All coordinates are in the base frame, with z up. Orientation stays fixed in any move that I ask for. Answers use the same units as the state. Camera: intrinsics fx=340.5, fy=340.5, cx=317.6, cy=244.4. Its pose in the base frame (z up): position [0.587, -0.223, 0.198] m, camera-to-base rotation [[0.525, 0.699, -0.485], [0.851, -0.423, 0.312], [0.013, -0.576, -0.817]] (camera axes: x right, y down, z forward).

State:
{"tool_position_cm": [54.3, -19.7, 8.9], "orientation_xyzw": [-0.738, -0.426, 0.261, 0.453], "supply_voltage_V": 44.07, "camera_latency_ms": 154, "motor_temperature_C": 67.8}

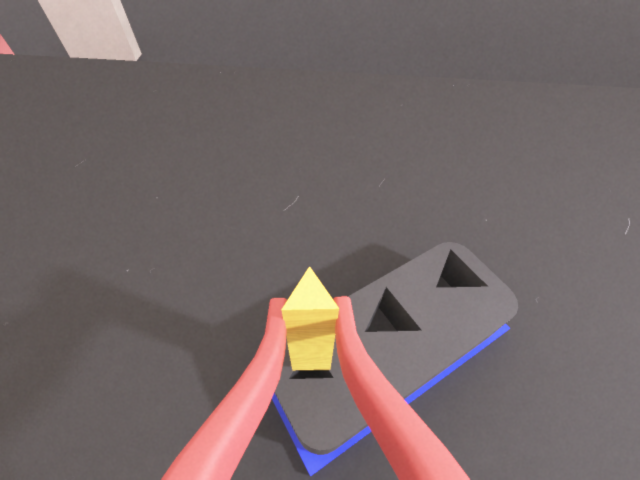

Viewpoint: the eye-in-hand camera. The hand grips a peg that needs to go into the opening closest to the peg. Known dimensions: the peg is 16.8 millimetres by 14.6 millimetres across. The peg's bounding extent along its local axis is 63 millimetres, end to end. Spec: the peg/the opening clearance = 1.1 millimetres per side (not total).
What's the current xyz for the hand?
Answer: [54.3, -19.7, 8.9]
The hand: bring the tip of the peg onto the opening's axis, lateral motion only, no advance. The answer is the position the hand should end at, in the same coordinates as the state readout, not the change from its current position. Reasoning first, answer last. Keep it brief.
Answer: Now at [54.3, -19.7, 8.9]
Move by [0.1, 0.0, 0.0]
x: 54.3 + 0.1 = 54.4
y: -19.7 + 0.0 = -19.7
z: 8.9 + 0.0 = 8.9
Final answer: [54.4, -19.7, 8.9]
